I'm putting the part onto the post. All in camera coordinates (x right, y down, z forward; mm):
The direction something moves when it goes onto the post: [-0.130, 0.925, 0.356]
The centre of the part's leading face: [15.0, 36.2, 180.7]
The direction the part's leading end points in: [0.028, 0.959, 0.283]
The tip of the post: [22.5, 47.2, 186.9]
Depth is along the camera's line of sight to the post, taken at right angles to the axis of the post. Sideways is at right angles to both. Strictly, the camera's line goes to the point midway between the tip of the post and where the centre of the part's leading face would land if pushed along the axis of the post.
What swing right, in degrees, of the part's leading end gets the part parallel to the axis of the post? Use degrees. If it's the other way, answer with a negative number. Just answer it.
-10

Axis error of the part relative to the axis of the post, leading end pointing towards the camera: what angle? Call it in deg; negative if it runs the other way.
3

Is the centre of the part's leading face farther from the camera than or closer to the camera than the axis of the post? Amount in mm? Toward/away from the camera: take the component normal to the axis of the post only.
Closer, 3.6 mm

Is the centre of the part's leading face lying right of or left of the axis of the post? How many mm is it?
Left, 8.5 mm
